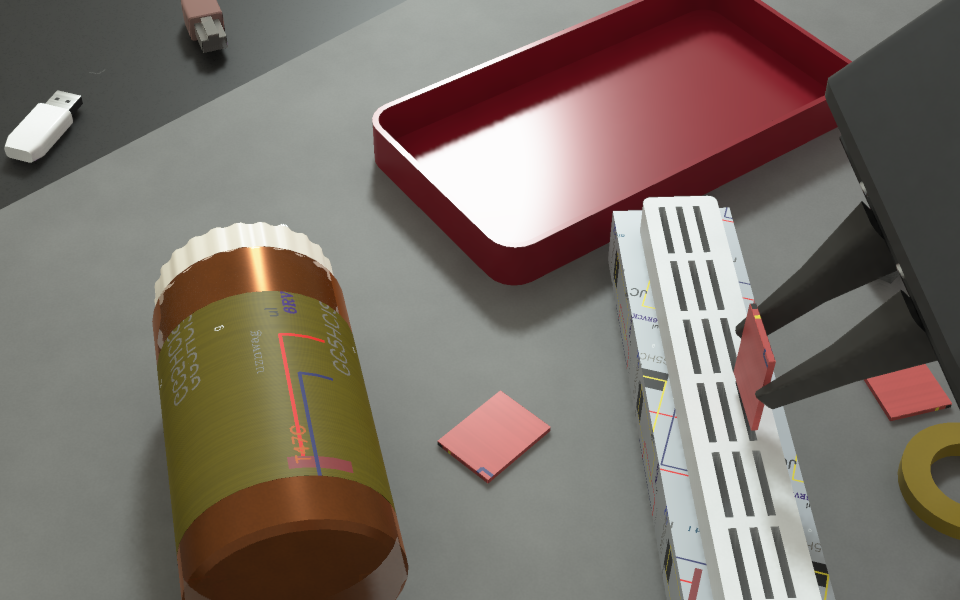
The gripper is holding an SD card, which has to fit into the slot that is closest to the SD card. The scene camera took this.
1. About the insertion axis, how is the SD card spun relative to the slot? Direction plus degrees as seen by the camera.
CCW 3°

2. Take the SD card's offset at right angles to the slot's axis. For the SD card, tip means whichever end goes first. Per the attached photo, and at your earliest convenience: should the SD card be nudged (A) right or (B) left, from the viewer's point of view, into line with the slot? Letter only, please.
A

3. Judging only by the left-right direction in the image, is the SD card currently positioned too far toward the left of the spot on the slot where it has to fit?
Yes
